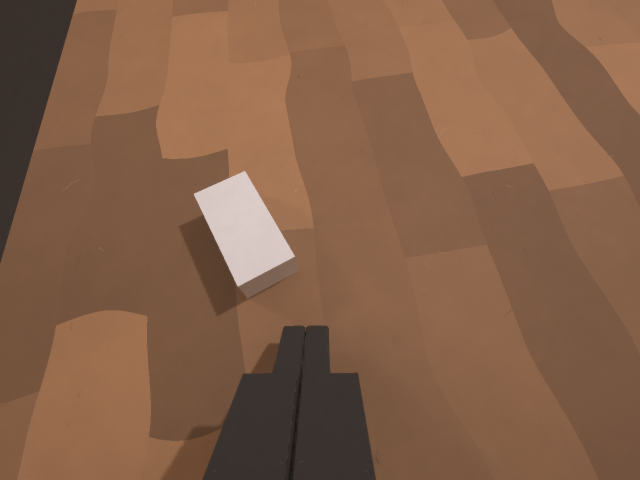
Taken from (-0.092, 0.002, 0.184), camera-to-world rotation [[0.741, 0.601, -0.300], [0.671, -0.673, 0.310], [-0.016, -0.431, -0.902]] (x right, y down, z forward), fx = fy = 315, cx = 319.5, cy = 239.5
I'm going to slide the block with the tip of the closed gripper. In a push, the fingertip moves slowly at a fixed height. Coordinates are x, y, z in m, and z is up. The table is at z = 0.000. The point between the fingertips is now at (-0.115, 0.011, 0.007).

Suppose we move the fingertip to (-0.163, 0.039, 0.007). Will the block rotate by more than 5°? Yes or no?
Yes
